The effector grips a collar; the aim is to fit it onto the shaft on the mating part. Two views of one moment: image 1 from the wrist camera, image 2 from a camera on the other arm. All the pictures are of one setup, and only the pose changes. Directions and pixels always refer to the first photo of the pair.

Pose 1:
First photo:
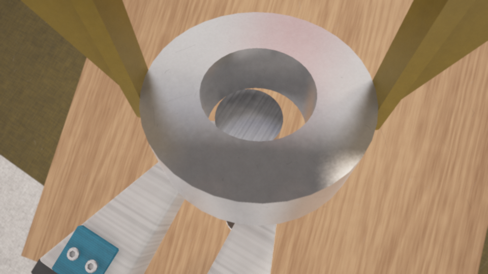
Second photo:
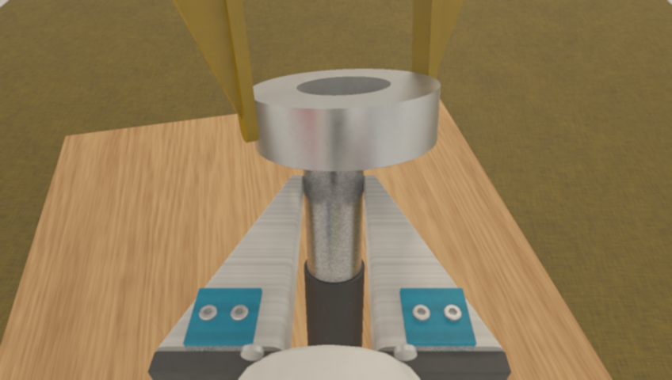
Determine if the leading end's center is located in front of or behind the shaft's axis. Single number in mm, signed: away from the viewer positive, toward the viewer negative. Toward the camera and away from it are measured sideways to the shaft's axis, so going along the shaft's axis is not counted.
-5.0
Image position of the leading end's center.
(256,126)
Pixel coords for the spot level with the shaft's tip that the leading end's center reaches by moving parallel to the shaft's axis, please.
(255,130)
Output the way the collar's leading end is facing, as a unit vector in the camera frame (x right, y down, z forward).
[0.00, 0.50, 0.87]

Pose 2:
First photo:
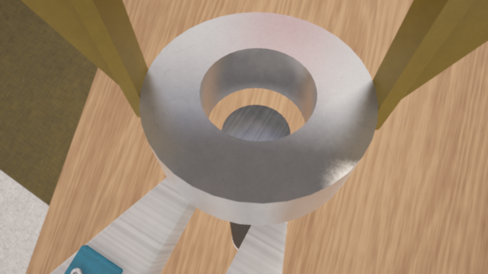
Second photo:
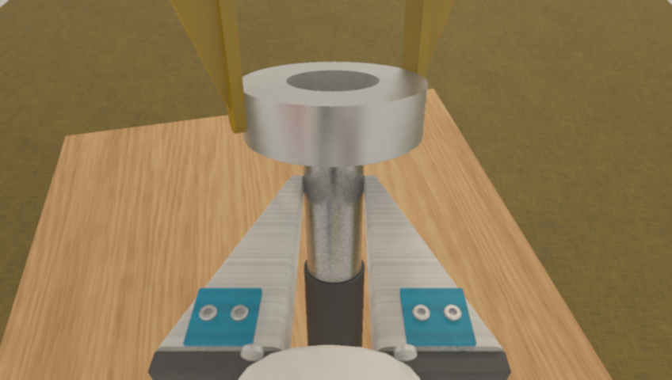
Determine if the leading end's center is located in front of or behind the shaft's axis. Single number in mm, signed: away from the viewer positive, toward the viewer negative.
0.0
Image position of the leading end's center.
(256,126)
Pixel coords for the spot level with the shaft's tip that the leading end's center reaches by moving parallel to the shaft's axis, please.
(255,132)
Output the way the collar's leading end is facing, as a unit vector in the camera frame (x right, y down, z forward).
[0.00, 0.50, 0.87]

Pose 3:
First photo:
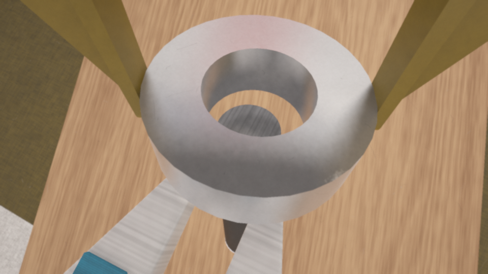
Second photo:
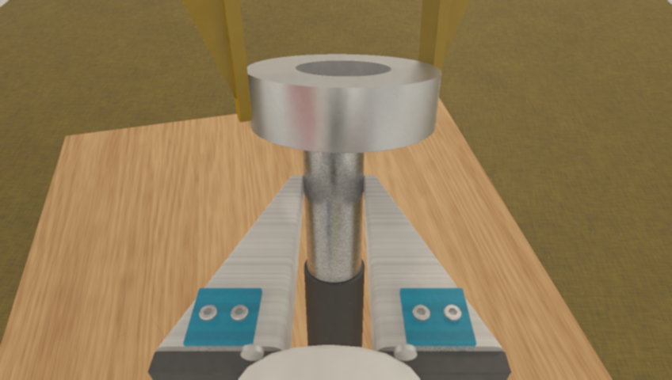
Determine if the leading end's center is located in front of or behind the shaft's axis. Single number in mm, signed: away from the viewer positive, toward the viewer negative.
-4.0
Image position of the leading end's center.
(254,127)
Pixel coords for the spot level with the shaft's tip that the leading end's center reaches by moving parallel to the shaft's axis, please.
(253,140)
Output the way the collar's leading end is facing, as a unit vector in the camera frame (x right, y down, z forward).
[-0.04, 0.54, 0.84]

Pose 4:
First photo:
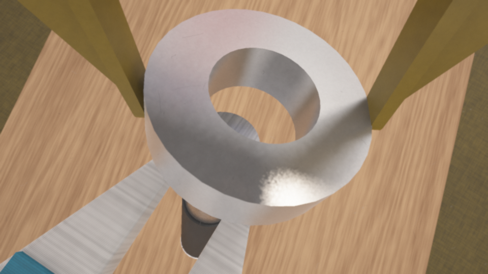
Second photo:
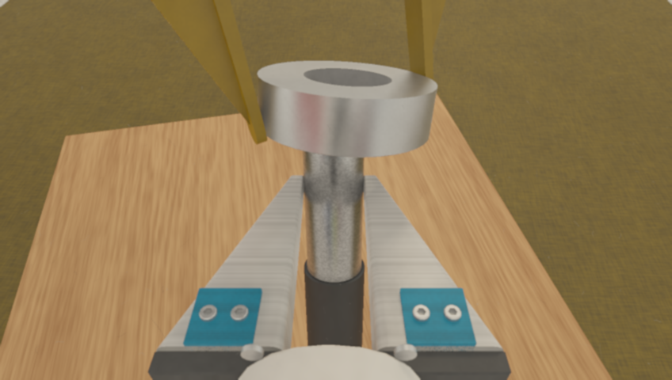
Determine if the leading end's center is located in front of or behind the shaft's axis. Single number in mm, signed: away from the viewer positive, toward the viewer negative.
6.5
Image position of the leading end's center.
(248,126)
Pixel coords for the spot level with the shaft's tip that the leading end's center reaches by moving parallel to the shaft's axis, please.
(247,130)
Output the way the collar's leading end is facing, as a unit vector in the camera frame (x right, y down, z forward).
[-0.24, 0.46, 0.85]
